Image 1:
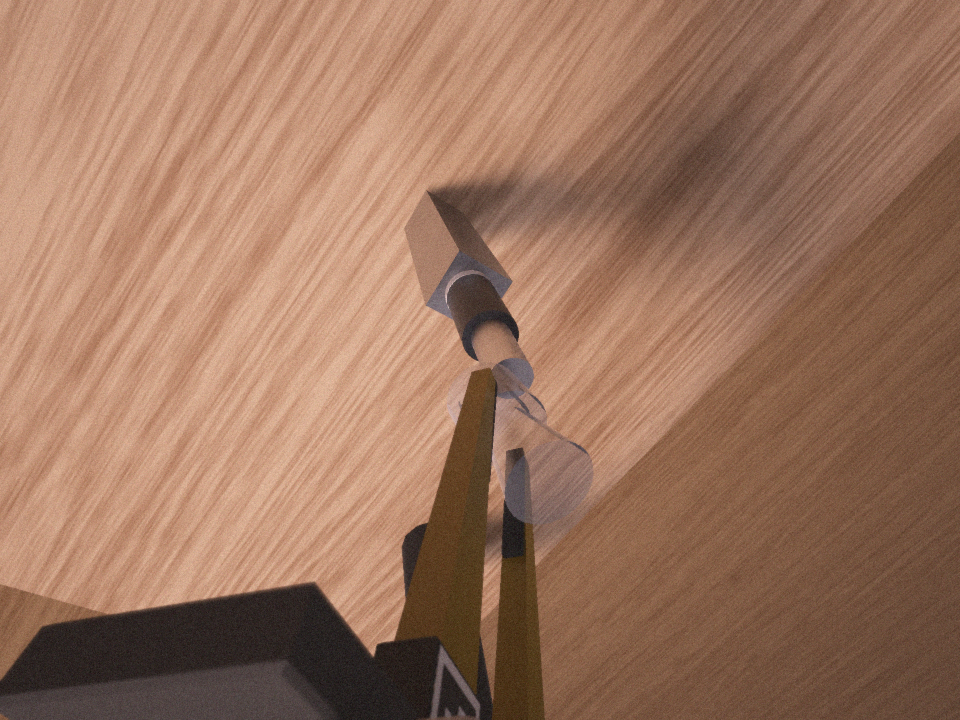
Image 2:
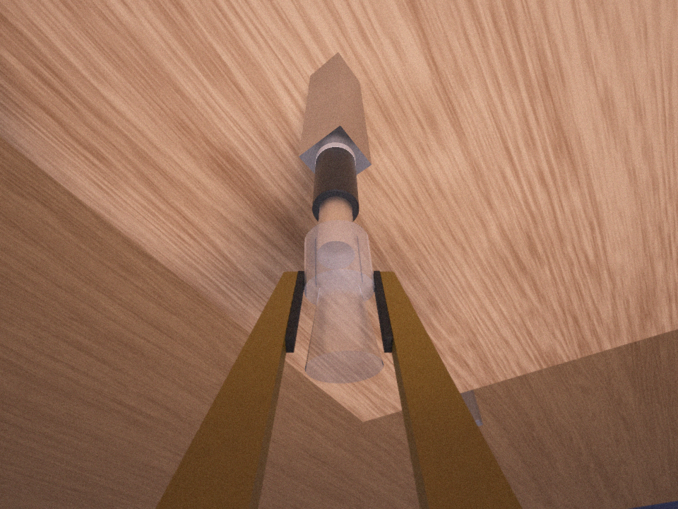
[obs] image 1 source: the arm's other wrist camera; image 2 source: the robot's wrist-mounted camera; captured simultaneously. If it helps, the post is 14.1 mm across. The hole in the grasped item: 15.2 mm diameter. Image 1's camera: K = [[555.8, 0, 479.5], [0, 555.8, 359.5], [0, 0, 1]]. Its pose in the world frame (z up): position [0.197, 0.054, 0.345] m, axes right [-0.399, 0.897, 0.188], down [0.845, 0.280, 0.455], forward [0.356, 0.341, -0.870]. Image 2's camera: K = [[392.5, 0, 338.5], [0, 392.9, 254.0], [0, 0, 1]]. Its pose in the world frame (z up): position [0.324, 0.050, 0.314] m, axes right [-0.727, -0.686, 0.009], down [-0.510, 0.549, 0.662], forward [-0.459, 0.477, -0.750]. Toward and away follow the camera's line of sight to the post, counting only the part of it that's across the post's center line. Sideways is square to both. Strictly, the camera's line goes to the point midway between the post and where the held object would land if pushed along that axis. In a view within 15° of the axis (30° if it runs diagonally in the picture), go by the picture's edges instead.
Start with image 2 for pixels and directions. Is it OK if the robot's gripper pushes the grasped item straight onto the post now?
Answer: Not yet. Tilt the grasped item's rear end 2 degrees to the left and 9 degrees nearer to the camera, pivoting on its leading end. Move the grasped item 10 mm further from the camera. Then guide it straight on.
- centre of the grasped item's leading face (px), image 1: (483, 396)
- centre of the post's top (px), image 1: (511, 378)
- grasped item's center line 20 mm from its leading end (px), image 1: (507, 428)
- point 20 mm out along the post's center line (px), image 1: (528, 414)
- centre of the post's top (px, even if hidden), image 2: (335, 255)
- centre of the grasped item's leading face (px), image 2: (336, 241)
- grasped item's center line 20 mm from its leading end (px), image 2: (339, 289)
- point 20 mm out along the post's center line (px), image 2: (336, 295)
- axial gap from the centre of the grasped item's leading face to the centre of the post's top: 4 mm
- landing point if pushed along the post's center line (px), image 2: (336, 234)
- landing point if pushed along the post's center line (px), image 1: (480, 390)
